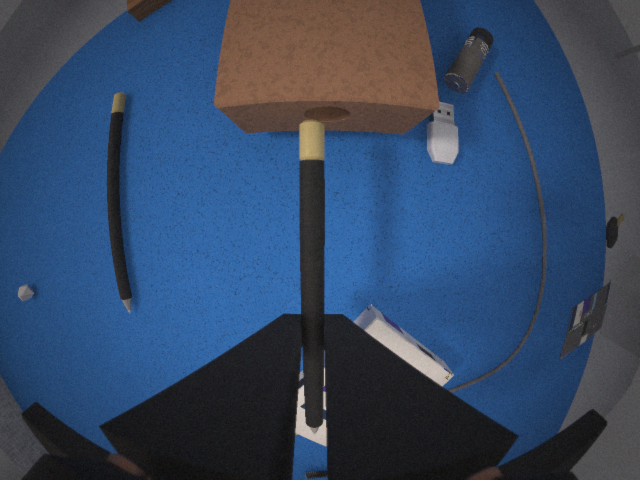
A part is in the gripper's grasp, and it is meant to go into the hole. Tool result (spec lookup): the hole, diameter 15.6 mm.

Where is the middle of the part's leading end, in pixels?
(312, 122)

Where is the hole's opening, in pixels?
(327, 114)

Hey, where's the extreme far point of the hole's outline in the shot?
(326, 121)

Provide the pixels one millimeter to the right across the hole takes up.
3.0

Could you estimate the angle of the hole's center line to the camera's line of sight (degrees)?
70.3°

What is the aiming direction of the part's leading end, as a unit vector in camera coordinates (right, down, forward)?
[0.00, -0.99, -0.15]

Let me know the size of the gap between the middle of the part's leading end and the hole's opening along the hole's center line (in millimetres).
4 mm

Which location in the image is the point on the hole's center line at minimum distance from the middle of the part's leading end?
(327, 124)

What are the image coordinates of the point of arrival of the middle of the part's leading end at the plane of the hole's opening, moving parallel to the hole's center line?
(312, 112)

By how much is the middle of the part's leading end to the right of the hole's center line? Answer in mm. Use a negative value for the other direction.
-5

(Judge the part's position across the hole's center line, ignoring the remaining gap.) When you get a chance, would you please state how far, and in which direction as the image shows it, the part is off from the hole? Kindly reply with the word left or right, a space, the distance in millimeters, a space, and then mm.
left 5 mm

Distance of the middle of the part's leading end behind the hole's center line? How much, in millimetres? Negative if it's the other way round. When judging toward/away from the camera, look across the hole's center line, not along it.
-2

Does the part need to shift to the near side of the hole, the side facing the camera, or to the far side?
far
